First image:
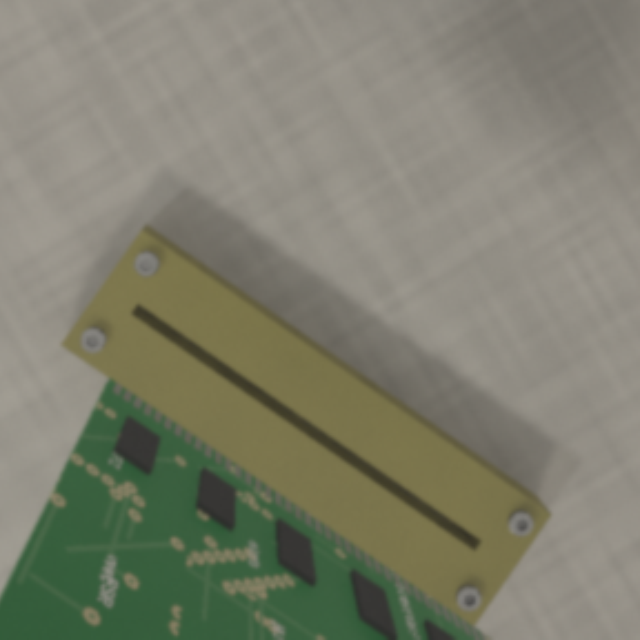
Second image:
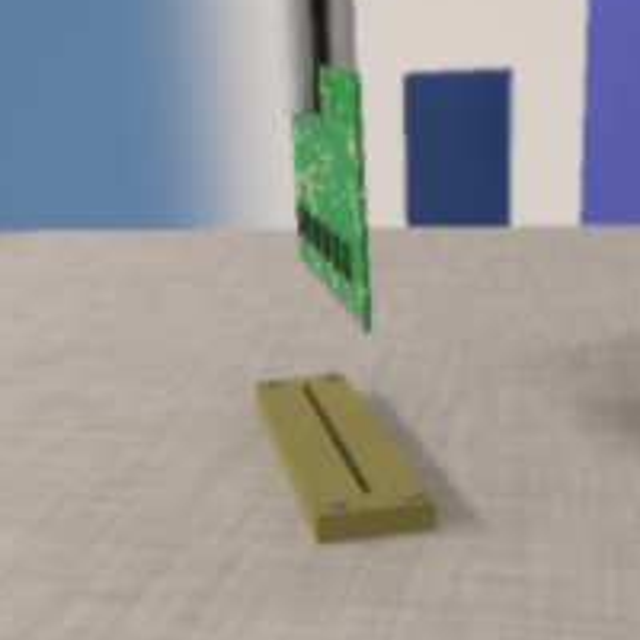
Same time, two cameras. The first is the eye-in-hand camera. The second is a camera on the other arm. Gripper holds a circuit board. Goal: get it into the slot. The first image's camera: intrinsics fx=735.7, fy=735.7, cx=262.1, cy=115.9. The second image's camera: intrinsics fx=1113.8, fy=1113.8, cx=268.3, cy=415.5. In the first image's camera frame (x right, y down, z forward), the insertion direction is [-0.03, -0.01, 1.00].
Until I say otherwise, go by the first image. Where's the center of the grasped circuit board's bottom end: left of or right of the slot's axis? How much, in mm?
Right, 1.6 mm
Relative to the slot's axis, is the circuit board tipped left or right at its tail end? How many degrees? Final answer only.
Left, 0.6°
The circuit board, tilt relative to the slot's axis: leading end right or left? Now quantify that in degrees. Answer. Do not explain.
Right, 0.6°
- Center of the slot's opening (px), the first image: (307, 428)
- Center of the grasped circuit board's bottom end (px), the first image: (340, 540)
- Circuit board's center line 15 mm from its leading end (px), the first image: (353, 601)
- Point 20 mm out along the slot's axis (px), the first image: (316, 471)
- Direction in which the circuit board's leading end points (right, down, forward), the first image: [-0.02, -0.02, 1.00]
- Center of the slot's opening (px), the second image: (332, 432)
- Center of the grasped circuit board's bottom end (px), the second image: (331, 291)
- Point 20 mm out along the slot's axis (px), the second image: (329, 370)
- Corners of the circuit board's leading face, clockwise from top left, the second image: (301, 261), (306, 260), (369, 330), (363, 331)
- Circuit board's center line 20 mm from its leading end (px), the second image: (327, 223)
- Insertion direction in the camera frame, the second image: [0.06, 0.94, 0.34]
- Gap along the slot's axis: 44.5 mm
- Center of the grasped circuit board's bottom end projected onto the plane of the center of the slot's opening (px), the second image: (337, 432)
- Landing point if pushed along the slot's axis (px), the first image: (314, 426)
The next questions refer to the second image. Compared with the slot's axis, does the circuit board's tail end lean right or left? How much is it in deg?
Left, 0.8°
